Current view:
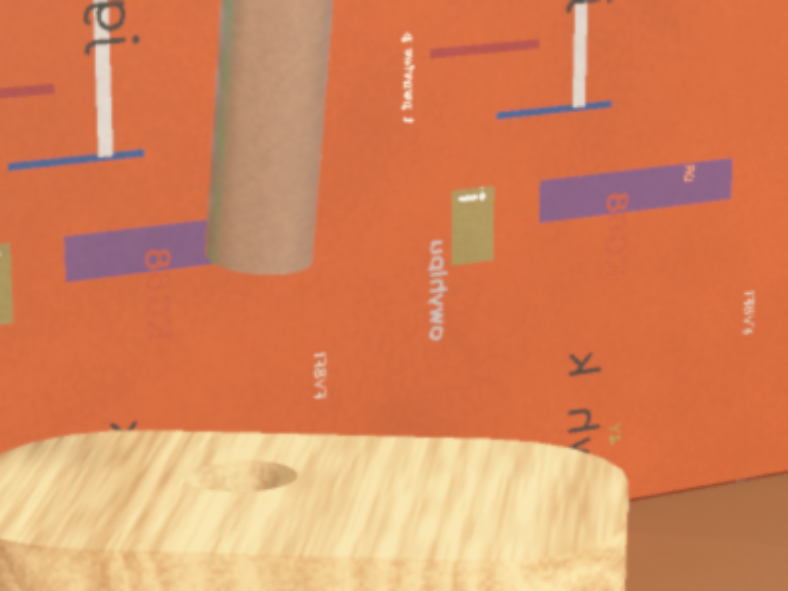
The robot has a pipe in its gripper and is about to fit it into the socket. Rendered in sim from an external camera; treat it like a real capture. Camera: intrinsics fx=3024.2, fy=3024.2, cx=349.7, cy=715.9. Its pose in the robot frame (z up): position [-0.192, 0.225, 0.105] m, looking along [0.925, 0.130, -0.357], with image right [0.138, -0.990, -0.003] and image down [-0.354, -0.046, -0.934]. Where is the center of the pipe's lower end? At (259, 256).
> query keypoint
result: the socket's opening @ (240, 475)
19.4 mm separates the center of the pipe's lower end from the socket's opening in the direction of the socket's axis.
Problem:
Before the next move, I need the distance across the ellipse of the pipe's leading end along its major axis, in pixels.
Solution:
108 px
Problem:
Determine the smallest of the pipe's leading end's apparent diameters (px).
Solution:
36 px
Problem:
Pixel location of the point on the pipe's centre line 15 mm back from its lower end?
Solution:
(273, 56)
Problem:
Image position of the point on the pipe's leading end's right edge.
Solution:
(312, 260)
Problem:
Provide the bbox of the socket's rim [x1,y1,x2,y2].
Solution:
[183, 459, 297, 492]
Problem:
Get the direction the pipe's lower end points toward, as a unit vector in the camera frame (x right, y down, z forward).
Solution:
[-0.08, 0.88, 0.46]
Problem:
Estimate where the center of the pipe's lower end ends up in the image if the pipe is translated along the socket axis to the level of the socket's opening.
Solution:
(262, 508)
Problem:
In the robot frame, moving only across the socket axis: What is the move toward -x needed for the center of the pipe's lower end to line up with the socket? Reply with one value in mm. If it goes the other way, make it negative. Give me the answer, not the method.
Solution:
-8
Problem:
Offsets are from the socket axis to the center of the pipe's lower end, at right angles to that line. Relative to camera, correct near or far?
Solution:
Far
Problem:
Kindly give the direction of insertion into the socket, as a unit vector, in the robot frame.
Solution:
[0.00, 0.00, -1.00]
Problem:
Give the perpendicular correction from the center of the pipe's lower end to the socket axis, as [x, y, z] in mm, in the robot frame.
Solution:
[8.5, 3.2, 0.0]
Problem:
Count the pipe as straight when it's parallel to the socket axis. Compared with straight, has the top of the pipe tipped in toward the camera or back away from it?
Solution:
It has tipped 6.9 degrees in toward the camera.
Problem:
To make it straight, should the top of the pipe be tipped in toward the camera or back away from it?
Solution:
It should be tipped 6.9 degrees back away from the camera.
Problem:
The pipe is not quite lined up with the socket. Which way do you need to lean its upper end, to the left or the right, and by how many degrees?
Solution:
To the left, 4.6°
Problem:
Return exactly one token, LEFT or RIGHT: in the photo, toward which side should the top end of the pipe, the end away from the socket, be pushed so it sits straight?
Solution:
LEFT
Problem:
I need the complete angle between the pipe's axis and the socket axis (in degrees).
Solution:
8.3°
